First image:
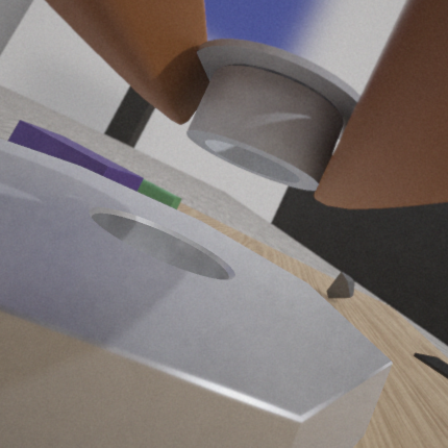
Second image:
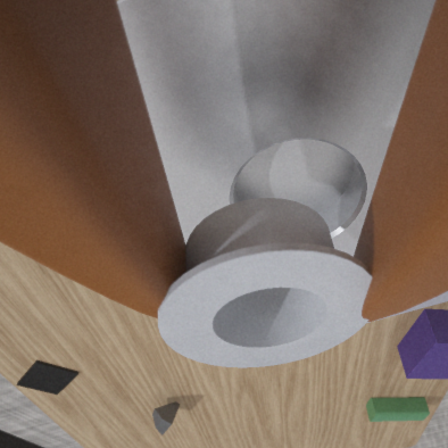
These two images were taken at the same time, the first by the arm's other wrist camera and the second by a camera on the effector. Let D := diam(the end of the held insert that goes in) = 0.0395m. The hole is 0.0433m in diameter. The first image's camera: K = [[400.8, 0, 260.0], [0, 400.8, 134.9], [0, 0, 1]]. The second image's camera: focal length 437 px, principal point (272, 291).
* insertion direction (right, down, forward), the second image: [-0.08, -0.78, 0.63]
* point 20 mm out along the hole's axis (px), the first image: (195, 179)
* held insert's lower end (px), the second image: (259, 251)
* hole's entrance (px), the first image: (164, 241)
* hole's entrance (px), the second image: (298, 199)
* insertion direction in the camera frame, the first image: [-0.43, 0.89, -0.14]

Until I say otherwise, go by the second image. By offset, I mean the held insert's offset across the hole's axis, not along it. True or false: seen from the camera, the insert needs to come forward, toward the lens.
False

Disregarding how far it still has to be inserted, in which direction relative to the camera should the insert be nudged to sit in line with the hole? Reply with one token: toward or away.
away
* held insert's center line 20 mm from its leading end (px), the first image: (278, 98)
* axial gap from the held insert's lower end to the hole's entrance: 31.2 mm
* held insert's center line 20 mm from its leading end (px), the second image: (269, 313)

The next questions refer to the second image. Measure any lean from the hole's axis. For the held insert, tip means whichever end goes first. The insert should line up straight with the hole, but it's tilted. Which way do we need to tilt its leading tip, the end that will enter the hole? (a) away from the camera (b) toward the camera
a

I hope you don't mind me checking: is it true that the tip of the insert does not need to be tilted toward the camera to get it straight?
Yes
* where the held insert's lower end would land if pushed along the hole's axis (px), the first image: (201, 268)
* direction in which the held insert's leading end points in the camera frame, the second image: [-0.14, -0.82, 0.55]
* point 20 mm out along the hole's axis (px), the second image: (305, 242)
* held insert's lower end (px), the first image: (252, 162)

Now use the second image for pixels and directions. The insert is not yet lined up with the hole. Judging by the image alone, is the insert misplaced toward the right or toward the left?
Toward the left
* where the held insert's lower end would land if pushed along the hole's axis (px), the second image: (253, 180)

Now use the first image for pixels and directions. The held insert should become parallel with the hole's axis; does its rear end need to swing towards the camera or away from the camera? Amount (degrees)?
towards, 6°

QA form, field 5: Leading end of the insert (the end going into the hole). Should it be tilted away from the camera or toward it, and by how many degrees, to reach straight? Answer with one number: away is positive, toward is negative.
6°

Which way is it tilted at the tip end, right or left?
right

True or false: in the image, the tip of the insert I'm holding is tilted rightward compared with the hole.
True
